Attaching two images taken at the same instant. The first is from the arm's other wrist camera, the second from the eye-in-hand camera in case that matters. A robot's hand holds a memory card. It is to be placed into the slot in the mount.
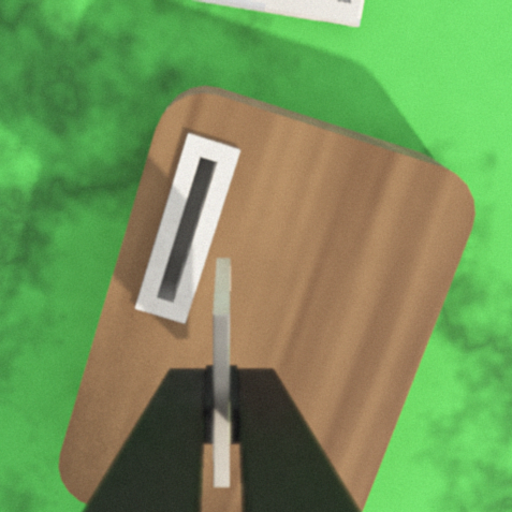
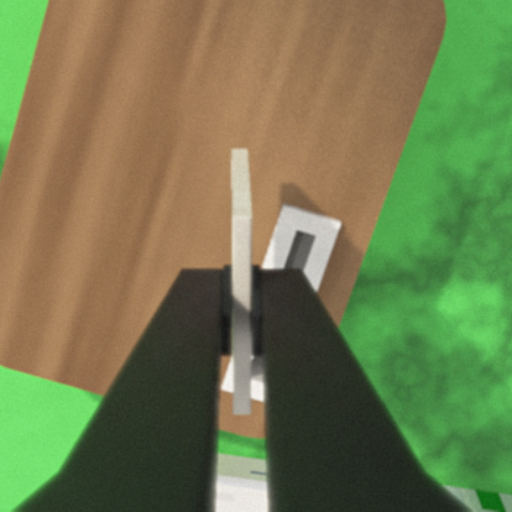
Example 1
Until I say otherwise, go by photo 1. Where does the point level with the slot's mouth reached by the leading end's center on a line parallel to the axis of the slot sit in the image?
(223, 315)
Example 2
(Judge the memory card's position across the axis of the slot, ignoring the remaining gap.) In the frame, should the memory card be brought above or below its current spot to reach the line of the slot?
Above
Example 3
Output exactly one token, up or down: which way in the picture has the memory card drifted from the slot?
down
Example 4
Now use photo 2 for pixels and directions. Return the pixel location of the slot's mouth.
(280, 308)
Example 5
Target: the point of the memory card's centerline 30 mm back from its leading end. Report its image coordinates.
(242, 311)
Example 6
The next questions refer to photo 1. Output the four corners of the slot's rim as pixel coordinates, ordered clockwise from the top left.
(200, 156), (218, 161), (173, 303), (156, 297)
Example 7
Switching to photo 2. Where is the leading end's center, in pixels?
(239, 232)
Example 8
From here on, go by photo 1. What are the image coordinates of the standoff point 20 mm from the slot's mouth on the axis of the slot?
(181, 258)
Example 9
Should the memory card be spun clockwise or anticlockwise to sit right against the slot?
clockwise
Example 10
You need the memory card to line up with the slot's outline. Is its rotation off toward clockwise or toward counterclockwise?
It's off toward counterclockwise.
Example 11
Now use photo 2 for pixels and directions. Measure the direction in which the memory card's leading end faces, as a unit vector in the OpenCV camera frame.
[-0.01, -0.26, 0.96]
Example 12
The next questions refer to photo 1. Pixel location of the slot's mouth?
(186, 231)
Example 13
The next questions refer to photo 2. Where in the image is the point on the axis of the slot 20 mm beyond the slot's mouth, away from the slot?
(285, 363)
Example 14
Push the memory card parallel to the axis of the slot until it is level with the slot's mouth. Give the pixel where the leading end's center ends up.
(239, 214)
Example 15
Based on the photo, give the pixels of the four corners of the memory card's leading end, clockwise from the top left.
(232, 148), (247, 148), (247, 312), (232, 312)
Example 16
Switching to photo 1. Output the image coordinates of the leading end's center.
(223, 330)
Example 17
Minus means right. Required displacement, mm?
6 mm
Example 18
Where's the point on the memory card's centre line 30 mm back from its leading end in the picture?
(221, 397)
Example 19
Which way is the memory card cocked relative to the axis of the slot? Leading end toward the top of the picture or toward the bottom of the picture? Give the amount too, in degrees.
Down, 0.2°
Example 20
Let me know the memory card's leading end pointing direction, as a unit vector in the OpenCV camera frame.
[0.01, -0.26, 0.97]
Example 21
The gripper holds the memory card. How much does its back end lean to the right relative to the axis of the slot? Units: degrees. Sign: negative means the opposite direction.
-0.6
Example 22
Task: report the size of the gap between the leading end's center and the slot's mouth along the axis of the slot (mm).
8 mm
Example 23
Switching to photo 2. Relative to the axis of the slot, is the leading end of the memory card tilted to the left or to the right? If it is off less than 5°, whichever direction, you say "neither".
neither
